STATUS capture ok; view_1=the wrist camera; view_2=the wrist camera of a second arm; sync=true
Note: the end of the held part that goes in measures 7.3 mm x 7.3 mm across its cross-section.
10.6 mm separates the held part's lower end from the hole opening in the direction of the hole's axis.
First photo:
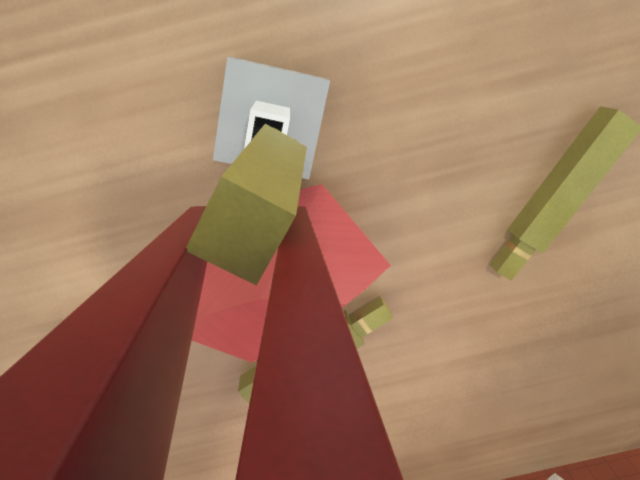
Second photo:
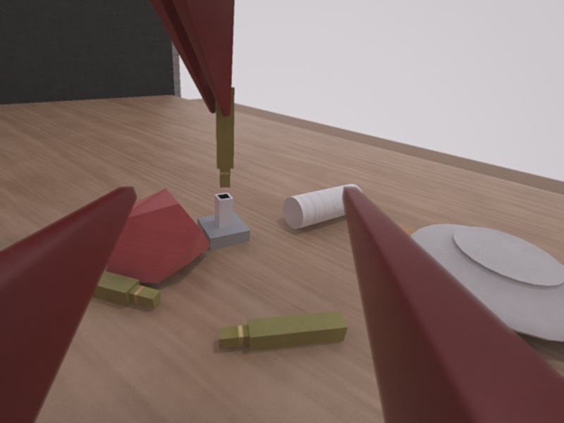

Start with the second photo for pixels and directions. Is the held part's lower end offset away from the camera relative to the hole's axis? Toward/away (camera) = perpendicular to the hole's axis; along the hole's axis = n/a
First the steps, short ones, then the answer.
Tip at [224, 185], hole at [223, 196]
Gap along the axis ≈ 10.6 mm
Pushed straight in, it lands at [224, 198]
Its miss has a component of 2.4 px toward the camera
Scale that way ≈ 0.58 px/mm
Offset = 2.4 / 0.58 = 4.1 mm
So: no
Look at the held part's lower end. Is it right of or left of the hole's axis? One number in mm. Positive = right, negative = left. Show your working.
Tip at [224, 185], hole at [223, 196]
Gap along the axis ≈ 10.6 mm
Pushed straight in, it lands at [224, 198]
Its miss has a component of 0.8 px right
Scale that way ≈ 1.33 px/mm
Offset = 0.8 / 1.33 = 0.6 mm
So: 0.6
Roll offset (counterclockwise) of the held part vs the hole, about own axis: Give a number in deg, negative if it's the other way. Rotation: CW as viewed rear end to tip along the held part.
-17
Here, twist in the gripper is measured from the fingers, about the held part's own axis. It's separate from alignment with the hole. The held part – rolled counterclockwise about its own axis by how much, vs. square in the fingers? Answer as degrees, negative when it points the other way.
-29
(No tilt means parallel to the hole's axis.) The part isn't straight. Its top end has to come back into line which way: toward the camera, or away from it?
toward
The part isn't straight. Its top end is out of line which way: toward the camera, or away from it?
away
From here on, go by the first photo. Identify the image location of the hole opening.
[266, 133]
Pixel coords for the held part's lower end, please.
[279, 146]
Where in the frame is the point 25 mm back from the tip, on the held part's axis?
[270, 166]
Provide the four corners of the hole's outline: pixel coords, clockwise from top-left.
[255, 116], [283, 122], [278, 149], [250, 144]
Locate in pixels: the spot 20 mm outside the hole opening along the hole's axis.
[263, 146]
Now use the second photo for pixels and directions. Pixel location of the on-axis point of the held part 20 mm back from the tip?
[224, 159]
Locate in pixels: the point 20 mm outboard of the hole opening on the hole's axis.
[224, 172]
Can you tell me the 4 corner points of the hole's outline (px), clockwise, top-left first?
[217, 194], [226, 193], [230, 197], [220, 199]
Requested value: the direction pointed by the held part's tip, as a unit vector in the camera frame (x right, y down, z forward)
[-0.08, 0.90, 0.43]
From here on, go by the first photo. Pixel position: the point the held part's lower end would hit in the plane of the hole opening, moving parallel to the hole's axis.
[280, 139]
